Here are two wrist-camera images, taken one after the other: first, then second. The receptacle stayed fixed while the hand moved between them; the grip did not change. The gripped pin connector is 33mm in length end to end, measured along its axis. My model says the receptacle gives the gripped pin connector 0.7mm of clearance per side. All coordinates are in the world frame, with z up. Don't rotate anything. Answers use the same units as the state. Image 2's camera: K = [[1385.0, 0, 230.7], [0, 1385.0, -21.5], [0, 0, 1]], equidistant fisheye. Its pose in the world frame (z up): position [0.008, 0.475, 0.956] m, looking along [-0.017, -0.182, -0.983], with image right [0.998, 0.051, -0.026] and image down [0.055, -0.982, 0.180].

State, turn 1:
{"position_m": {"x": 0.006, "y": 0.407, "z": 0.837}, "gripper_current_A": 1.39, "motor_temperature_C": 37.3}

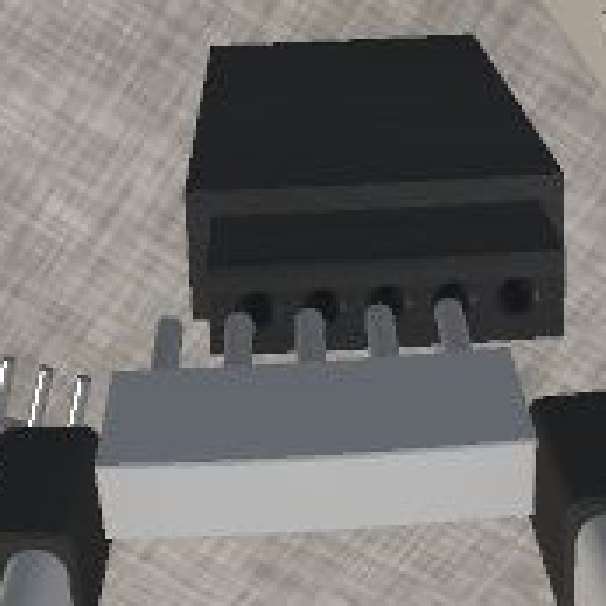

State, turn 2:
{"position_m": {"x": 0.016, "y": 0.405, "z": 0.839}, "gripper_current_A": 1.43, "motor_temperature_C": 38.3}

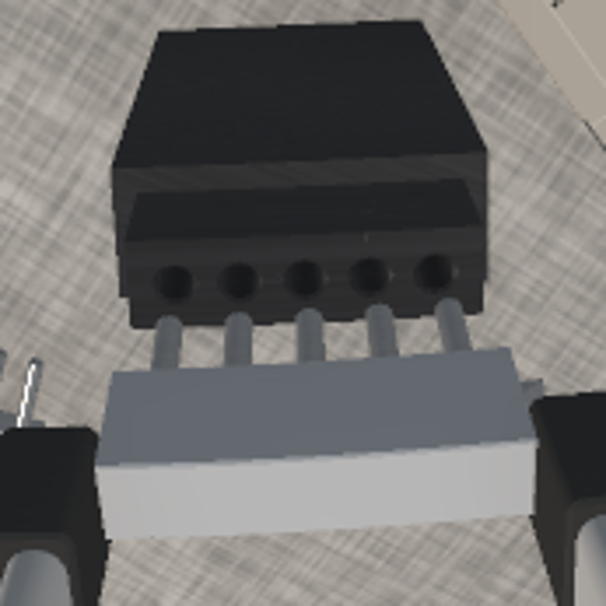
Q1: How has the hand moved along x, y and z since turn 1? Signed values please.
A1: {"x": 0.010, "y": -0.002, "z": 0.002}
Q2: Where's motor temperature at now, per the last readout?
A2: 38.3 C
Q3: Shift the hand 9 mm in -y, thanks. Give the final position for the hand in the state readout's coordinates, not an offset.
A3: {"x": 0.016, "y": 0.396, "z": 0.839}
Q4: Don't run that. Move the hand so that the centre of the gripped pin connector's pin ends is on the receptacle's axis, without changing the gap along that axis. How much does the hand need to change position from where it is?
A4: {"x": 0.000, "y": 0.000, "z": 0.000}
